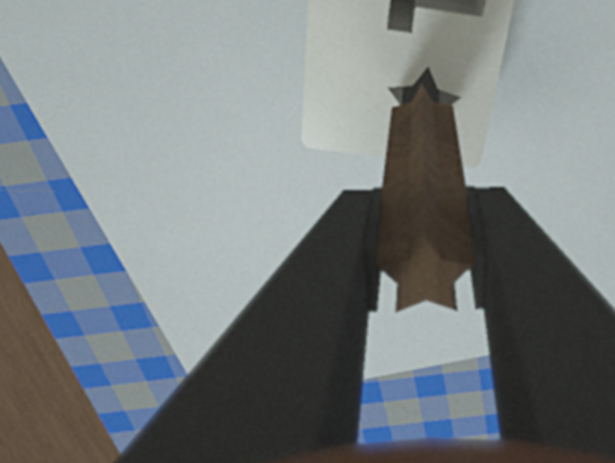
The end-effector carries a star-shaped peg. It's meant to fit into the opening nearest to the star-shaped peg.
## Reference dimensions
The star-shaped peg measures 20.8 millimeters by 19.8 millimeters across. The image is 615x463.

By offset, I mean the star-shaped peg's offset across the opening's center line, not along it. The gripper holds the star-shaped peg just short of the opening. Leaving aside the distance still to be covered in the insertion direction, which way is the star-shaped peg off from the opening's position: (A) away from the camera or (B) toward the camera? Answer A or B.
A
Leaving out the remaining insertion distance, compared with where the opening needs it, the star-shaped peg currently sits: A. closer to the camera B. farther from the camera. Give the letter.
B
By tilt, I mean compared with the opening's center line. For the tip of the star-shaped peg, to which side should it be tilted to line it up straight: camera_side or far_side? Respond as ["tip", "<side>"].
["tip", "camera_side"]
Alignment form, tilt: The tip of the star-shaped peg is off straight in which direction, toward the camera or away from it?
The tip is off straight by 3° away from the camera.
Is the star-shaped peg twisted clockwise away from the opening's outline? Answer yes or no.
No
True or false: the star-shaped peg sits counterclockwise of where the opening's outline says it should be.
True.
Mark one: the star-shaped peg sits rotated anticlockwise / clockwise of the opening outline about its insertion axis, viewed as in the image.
anticlockwise
